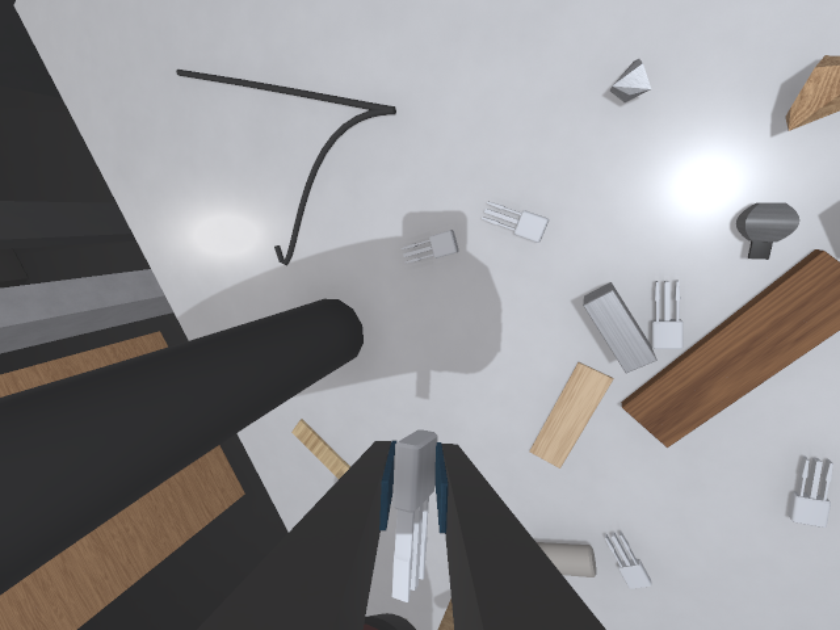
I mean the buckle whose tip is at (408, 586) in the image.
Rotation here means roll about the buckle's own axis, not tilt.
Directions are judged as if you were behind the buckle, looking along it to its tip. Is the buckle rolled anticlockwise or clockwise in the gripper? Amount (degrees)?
clockwise, 22°
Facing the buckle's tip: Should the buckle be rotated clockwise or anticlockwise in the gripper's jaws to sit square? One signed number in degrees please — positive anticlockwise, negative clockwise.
-22
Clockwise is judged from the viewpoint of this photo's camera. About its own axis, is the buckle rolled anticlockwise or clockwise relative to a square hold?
clockwise
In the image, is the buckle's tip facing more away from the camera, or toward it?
away
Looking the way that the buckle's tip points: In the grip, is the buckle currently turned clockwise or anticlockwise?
clockwise
